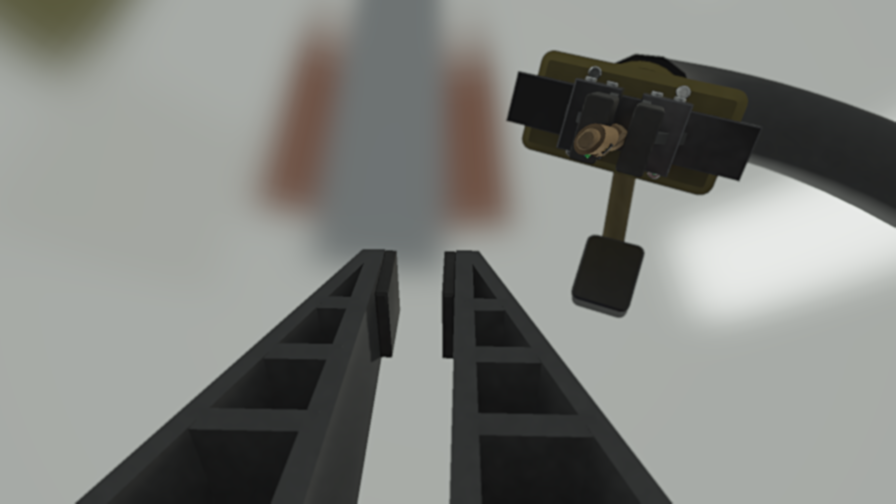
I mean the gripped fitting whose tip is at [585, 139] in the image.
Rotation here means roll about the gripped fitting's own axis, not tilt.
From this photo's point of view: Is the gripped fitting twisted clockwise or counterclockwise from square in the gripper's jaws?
clockwise
